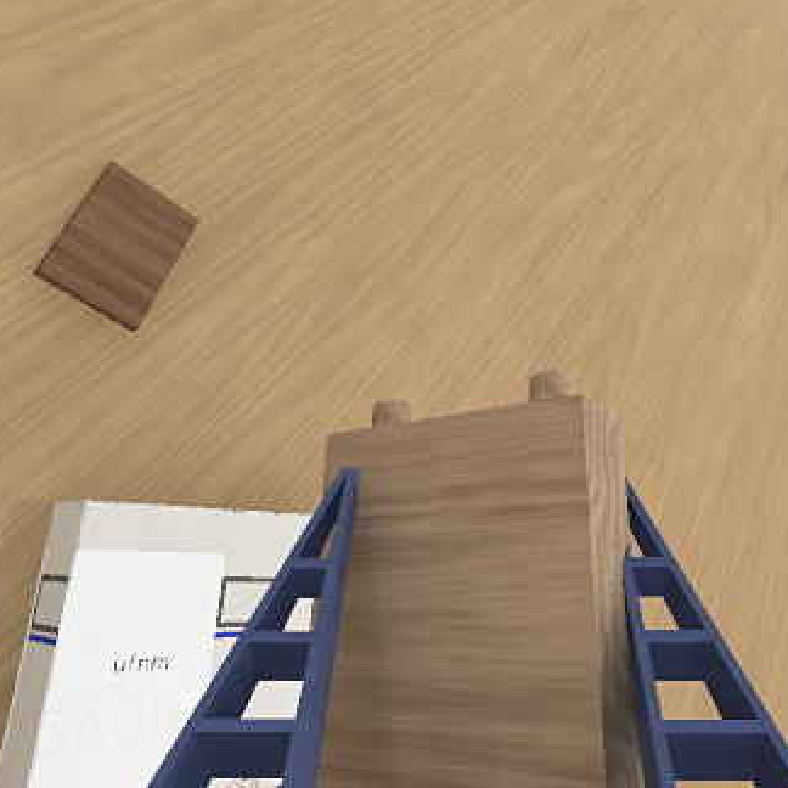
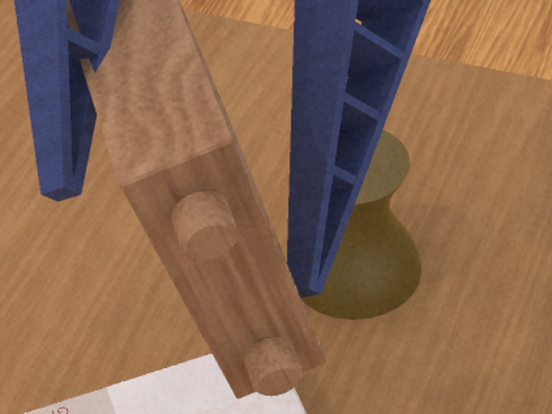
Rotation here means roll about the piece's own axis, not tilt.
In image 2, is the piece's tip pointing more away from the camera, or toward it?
Toward
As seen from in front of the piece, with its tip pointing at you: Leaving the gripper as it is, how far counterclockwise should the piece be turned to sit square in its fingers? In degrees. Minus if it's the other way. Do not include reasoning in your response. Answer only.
31
